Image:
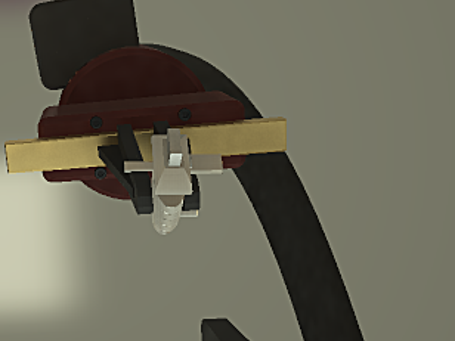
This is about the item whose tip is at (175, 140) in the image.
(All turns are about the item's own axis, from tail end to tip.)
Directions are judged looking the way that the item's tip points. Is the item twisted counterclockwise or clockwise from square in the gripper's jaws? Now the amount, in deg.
4° counterclockwise
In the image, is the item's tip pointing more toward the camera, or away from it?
Toward
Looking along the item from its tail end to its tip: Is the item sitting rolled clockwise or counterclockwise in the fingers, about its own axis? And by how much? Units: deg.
4° counterclockwise
